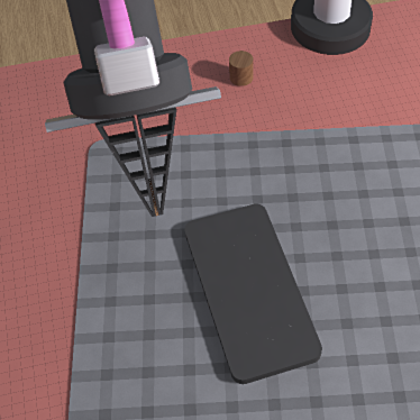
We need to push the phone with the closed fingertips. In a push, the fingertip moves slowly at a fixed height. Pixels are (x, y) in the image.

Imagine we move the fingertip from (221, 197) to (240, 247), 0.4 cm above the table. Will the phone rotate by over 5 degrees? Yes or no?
No
